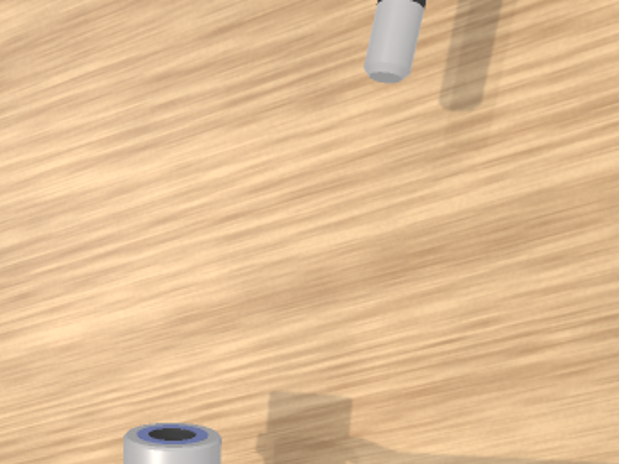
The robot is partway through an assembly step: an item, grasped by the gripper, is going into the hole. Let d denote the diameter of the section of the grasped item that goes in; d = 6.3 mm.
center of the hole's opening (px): [172, 434]
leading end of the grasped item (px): [385, 77]
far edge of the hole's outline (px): [175, 428]
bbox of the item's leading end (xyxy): [369, 72, 401, 83]
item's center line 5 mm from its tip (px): [393, 39]
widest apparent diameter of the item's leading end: 33 px
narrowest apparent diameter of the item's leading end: 11 px
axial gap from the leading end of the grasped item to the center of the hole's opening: 49.0 mm
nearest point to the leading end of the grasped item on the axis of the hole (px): [176, 64]
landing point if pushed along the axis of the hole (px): [358, 422]

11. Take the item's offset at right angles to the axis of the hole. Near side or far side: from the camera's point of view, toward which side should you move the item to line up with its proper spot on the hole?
Near side

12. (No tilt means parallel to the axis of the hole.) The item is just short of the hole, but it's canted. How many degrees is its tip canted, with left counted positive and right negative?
+9°

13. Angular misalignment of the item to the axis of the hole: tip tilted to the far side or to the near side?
near side
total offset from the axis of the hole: 29.8 mm
